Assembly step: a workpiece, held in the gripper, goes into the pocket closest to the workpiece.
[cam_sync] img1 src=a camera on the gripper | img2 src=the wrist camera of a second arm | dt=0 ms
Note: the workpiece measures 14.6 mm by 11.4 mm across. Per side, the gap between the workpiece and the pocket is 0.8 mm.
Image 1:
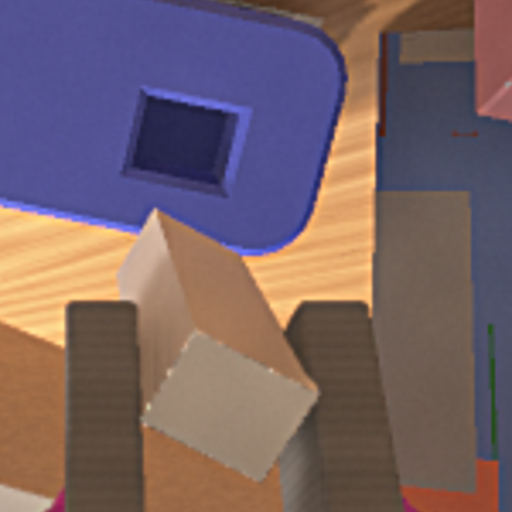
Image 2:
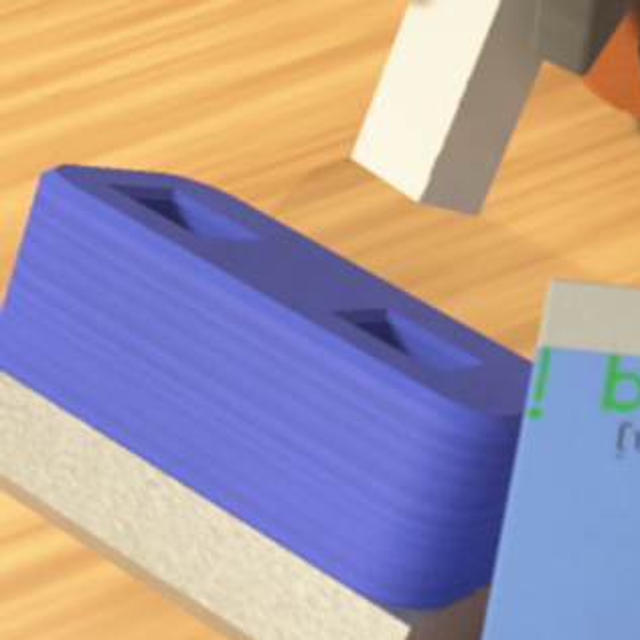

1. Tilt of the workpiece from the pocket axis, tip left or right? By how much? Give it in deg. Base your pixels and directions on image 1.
1° left
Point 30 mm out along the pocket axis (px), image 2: [484, 150]
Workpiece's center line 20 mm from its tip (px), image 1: [195, 313]
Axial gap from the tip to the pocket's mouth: 23.3 mm
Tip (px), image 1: [177, 263]

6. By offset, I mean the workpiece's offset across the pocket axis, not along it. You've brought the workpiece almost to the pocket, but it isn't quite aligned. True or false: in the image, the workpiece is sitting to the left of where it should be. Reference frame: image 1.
True

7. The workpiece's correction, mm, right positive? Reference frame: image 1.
3.4 mm
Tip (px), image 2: [415, 187]
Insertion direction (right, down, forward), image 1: [0.01, -0.22, 0.98]
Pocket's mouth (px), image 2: [410, 338]

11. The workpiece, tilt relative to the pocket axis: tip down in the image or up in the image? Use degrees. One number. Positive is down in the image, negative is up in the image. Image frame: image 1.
0

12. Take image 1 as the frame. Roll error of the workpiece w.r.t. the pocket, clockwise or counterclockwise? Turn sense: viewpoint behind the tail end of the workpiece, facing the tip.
Clockwise

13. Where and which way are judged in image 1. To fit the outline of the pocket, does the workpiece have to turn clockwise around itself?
No
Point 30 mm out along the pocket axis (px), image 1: [209, 184]
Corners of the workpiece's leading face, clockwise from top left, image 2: [351, 158], [412, 173], [478, 217], [418, 203]

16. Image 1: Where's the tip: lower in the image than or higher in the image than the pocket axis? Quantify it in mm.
13.7 mm lower

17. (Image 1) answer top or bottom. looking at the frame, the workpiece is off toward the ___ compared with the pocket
bottom
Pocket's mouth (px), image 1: [186, 142]
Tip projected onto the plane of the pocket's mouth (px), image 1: [164, 221]

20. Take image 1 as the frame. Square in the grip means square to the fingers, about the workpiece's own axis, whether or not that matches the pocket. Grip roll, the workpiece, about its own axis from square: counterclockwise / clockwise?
Clockwise
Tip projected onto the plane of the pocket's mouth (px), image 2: [356, 342]

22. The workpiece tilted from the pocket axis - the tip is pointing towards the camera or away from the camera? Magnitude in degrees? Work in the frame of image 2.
0°

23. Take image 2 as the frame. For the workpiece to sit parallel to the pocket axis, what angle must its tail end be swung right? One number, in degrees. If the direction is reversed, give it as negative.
-1
